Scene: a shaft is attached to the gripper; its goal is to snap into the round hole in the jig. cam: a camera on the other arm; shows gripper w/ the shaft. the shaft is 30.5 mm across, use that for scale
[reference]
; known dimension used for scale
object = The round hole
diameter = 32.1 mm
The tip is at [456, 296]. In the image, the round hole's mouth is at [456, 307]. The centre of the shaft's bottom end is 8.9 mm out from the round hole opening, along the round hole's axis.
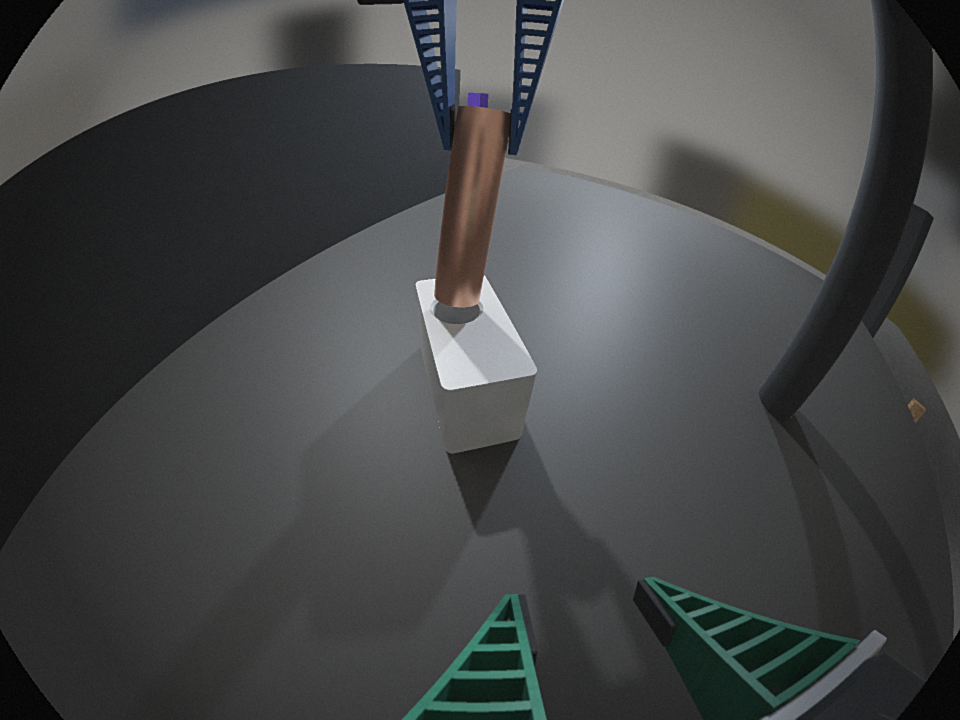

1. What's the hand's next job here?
Tilt the shaft's rear end 7° to the left and 7° nearer to the camera, pivoting on its tip. Then slide it straight in.
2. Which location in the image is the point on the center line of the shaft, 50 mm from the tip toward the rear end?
[467, 222]
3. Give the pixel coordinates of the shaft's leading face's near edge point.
[457, 307]
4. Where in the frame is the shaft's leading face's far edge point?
[456, 286]
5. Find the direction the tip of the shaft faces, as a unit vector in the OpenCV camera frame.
[-0.15, 0.80, 0.58]
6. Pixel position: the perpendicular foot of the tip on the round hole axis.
[456, 296]
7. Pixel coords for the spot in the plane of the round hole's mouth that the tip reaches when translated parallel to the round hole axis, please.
[456, 307]
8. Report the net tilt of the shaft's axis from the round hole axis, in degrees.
10°
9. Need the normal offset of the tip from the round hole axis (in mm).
0 mm
